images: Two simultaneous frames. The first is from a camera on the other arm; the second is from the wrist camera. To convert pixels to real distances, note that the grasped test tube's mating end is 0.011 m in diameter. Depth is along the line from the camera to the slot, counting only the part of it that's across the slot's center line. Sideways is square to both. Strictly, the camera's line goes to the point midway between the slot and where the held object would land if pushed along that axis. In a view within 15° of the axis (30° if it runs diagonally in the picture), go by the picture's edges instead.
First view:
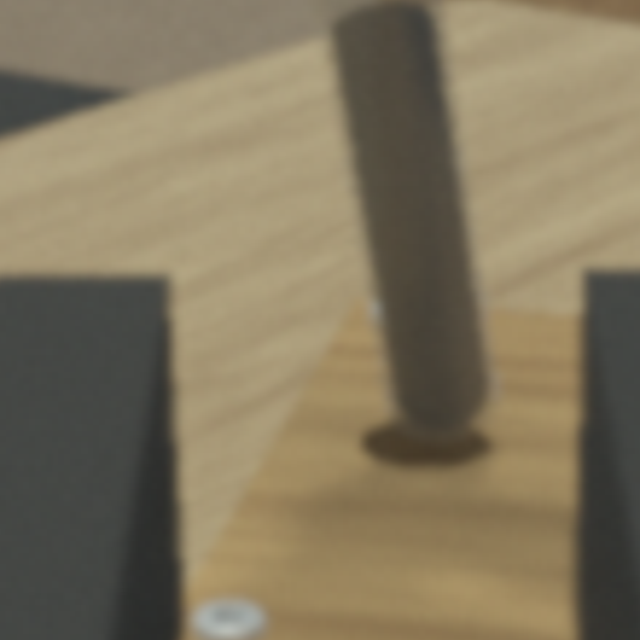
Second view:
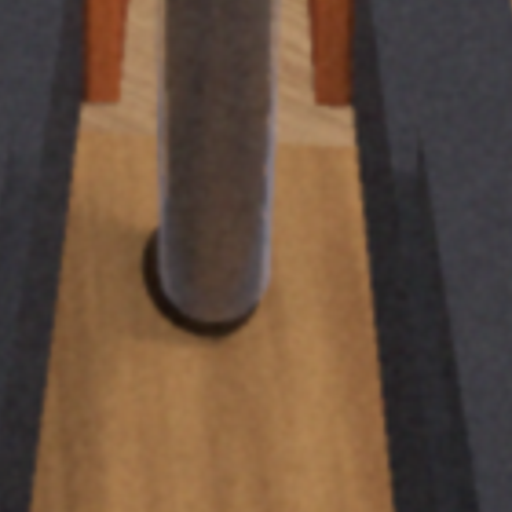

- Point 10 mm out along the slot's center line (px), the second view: [235, 226]
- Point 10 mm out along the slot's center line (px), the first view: [426, 348]
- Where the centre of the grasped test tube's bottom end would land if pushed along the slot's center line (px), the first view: [443, 445]
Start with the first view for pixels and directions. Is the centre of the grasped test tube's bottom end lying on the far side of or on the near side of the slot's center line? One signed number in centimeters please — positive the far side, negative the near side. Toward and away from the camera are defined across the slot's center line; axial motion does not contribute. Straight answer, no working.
-0.05
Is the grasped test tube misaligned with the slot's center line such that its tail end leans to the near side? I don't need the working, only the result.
Yes
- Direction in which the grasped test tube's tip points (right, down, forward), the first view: [0.14, 0.79, 0.60]
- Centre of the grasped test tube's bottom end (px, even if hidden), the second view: [214, 273]
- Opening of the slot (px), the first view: [425, 443]
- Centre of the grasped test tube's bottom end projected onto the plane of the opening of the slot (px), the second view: [201, 291]
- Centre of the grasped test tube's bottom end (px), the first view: [444, 408]
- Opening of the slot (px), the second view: [201, 273]
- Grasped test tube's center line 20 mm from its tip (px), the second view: [216, 159]
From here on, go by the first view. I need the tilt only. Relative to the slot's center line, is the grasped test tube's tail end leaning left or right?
Left
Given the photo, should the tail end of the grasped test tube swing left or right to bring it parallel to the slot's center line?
Right
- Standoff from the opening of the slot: 0.39 cm
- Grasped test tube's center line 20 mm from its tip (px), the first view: [418, 244]
